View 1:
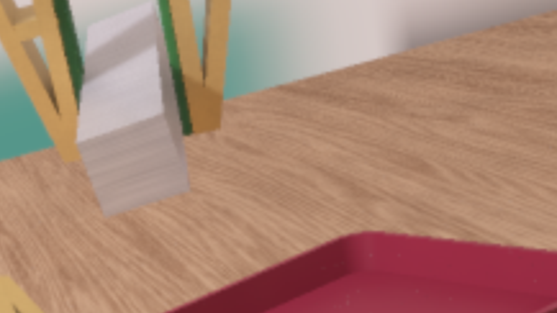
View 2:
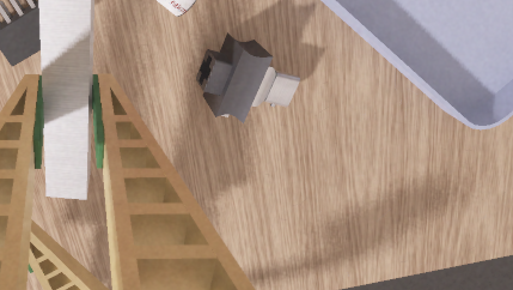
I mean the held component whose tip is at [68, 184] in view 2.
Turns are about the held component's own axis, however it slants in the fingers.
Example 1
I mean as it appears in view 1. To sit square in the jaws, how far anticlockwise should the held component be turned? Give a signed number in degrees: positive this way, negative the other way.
-7
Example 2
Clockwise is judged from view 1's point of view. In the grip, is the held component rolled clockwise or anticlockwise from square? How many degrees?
7 degrees anticlockwise
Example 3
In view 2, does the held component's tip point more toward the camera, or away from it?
away
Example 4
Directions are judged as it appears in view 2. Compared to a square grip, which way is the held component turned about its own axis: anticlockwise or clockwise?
clockwise
